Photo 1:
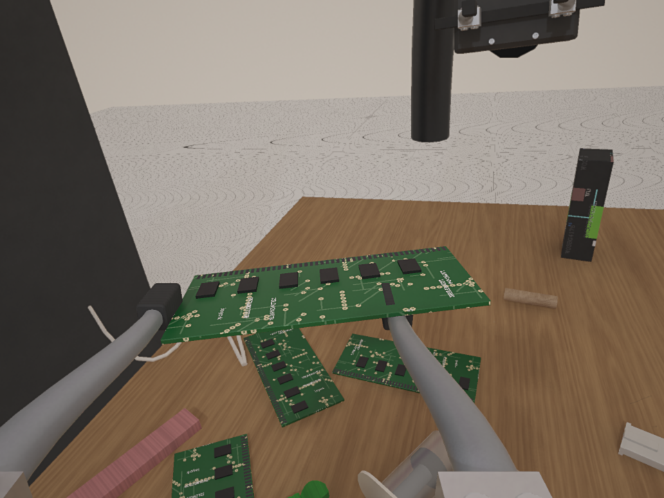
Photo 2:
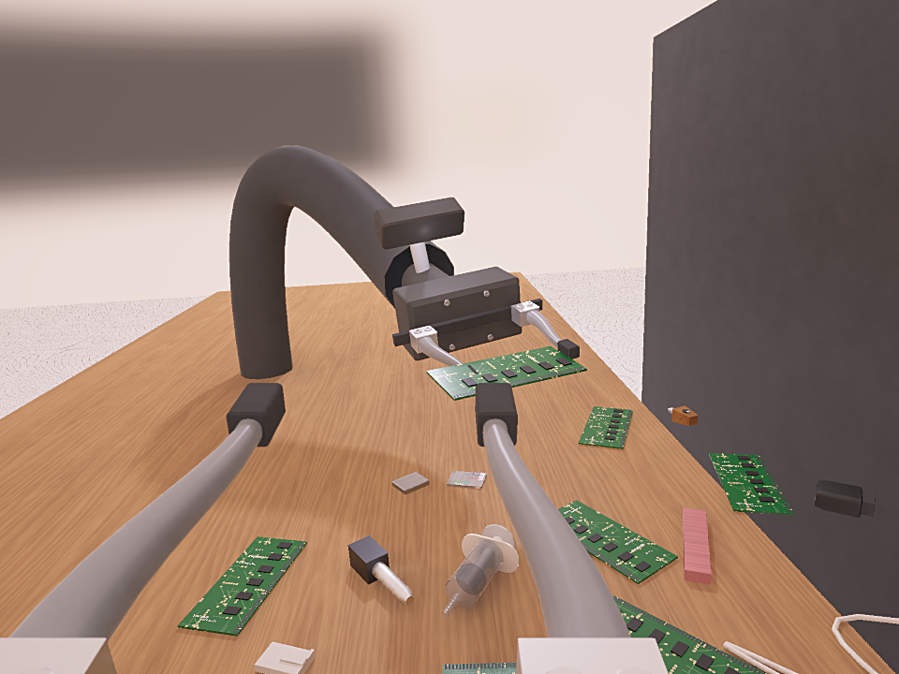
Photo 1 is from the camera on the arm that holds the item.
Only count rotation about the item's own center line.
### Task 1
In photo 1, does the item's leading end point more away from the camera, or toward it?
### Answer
Away

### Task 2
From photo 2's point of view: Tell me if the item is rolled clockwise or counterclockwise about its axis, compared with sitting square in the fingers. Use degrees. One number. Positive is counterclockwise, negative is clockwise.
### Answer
-6

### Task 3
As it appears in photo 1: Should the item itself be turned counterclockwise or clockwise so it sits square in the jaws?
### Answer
Clockwise

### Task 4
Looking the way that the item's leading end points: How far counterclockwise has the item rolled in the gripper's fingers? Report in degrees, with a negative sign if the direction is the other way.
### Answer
+6

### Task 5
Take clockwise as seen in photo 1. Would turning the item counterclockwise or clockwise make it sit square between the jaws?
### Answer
Clockwise
